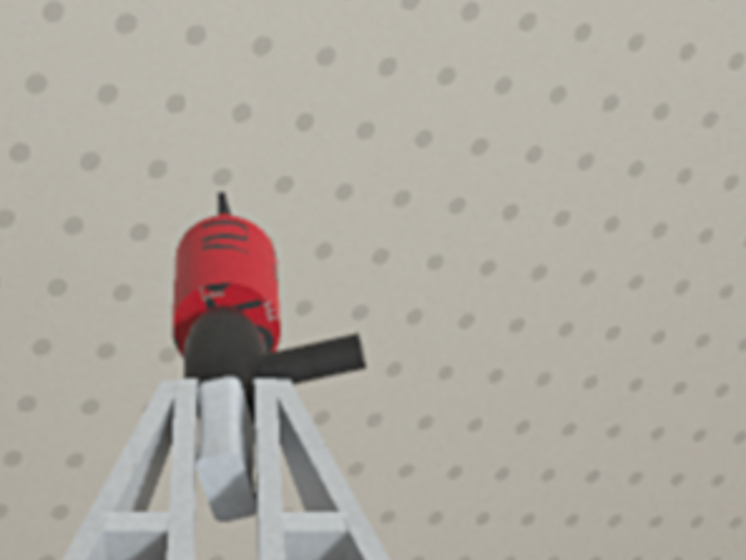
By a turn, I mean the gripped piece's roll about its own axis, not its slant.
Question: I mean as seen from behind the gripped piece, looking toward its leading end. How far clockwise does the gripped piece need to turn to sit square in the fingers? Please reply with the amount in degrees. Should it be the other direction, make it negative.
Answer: 15
